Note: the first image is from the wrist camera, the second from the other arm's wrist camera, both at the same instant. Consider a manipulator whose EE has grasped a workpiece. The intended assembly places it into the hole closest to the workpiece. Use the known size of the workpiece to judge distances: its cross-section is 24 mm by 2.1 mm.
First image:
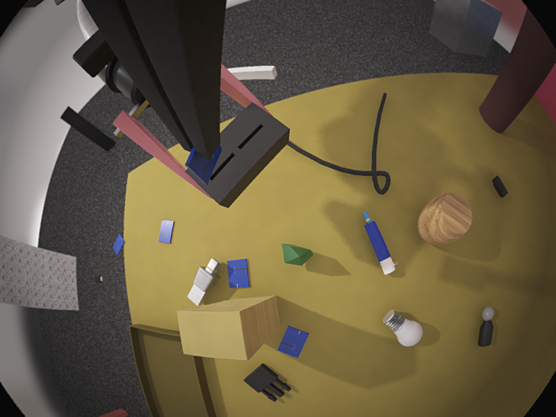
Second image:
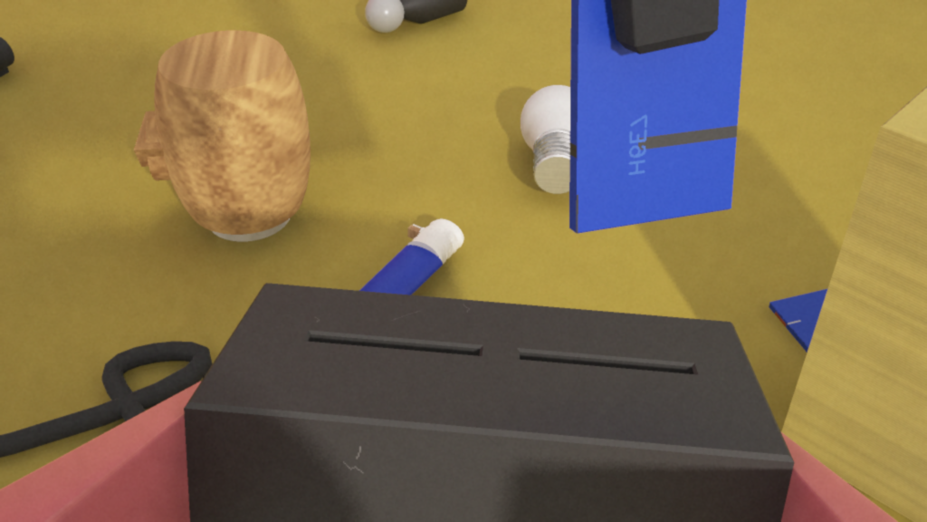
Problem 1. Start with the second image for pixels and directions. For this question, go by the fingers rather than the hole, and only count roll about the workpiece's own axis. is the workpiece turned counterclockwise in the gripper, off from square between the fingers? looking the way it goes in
yes
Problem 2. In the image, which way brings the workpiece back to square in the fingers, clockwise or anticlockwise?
clockwise
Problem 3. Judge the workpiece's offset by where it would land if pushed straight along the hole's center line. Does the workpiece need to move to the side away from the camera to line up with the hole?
No
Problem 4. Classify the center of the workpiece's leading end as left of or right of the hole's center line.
Right
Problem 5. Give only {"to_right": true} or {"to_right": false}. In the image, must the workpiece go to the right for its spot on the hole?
{"to_right": false}
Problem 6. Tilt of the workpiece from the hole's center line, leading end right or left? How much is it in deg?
Right, 5 degrees
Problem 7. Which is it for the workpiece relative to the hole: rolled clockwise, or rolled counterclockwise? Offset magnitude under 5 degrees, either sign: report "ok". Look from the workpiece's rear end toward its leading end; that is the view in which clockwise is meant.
Counterclockwise
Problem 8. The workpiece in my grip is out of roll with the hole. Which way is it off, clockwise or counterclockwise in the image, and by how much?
Counterclockwise, by 23°.
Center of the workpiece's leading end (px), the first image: (213, 166)
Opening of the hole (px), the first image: (222, 166)
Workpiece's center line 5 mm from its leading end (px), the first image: (211, 163)
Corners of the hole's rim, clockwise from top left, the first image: (232, 152), (235, 154), (211, 180), (209, 178)
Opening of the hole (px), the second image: (606, 361)
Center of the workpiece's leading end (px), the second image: (651, 219)
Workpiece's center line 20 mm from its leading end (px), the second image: (658, 73)
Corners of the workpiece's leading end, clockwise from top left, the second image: (569, 229), (722, 205), (731, 209), (576, 234)
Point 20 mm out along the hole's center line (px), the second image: (623, 228)
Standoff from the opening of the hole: 20.1 mm
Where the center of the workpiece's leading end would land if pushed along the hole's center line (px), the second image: (633, 349)
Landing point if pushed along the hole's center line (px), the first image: (222, 174)
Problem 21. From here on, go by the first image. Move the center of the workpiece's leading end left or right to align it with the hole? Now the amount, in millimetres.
Left, 0.5 mm
